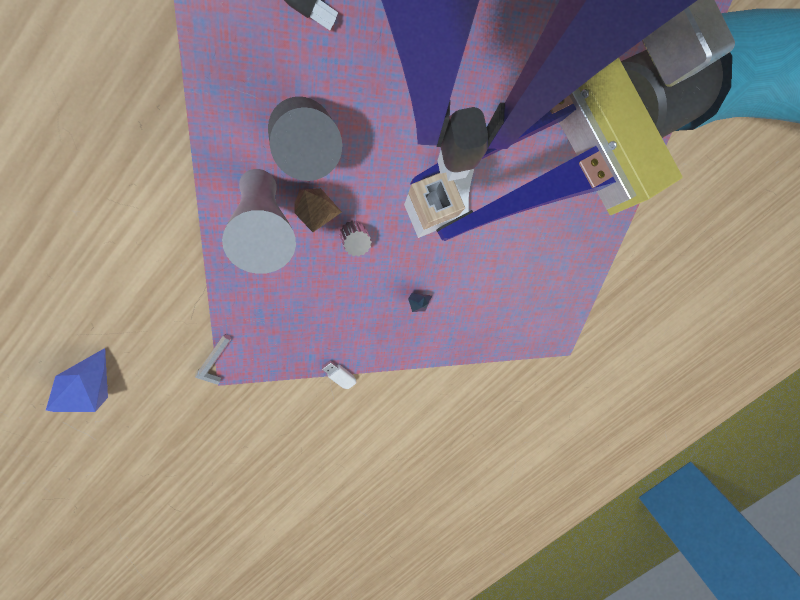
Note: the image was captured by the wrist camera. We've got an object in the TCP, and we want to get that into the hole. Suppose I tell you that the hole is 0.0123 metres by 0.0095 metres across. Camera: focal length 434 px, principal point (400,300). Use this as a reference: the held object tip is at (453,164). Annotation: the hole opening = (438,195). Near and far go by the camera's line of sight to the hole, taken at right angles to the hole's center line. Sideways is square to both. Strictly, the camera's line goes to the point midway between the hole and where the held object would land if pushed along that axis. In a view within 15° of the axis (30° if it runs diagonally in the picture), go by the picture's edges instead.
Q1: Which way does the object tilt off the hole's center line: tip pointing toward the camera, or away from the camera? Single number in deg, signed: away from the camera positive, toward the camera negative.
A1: 5
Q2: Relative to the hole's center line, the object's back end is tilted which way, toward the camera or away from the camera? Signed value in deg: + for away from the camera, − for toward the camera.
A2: -5
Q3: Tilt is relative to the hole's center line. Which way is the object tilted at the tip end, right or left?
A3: Right
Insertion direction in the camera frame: [-0.08, 0.04, 1.00]
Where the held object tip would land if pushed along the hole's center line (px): (433,198)
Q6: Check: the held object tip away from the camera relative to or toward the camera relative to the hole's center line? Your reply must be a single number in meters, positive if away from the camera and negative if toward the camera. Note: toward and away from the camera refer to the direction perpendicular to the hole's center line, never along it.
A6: -0.0024
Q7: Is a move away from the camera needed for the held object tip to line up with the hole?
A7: Yes
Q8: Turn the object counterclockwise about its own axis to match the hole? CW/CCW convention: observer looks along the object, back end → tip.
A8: Yes
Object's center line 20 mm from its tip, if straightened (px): (466,142)
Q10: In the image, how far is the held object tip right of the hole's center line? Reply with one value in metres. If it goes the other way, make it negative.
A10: -0.0015
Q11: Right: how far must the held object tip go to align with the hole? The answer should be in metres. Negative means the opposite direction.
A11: 0.0015
